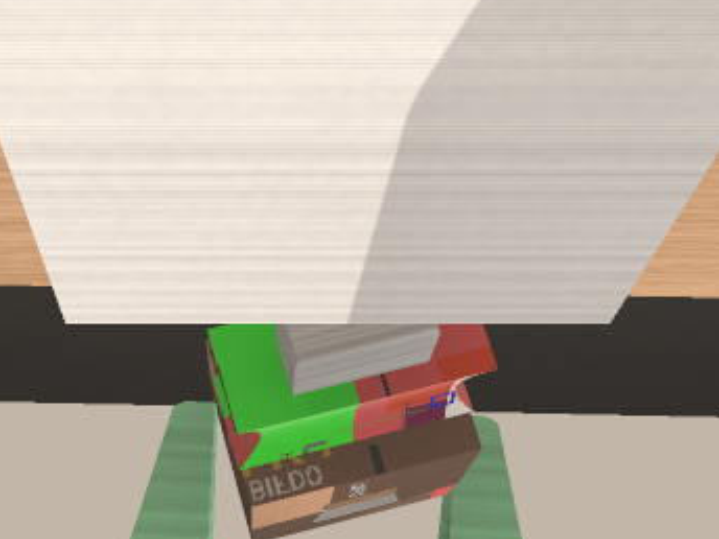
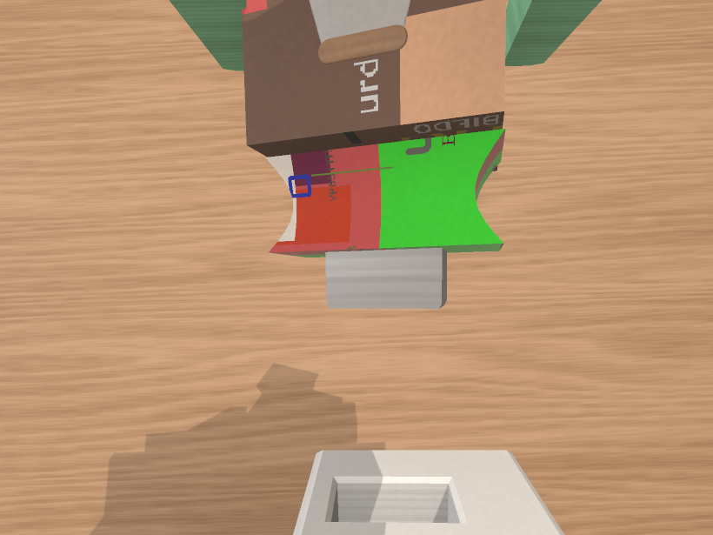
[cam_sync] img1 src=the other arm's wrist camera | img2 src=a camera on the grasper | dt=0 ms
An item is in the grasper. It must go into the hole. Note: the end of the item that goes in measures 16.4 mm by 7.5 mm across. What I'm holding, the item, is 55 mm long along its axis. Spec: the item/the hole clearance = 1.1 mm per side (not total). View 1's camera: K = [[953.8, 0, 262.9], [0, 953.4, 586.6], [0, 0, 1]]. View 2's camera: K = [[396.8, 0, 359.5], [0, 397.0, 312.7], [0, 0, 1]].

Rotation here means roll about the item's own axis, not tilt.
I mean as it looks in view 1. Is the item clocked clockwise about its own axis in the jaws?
No

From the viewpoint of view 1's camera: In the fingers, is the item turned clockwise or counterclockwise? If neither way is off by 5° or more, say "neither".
Counterclockwise

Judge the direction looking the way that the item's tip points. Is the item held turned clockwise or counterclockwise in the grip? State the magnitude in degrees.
Clockwise, 18°

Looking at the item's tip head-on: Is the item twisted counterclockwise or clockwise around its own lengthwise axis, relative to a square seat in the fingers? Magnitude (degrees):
Counterclockwise, 18°
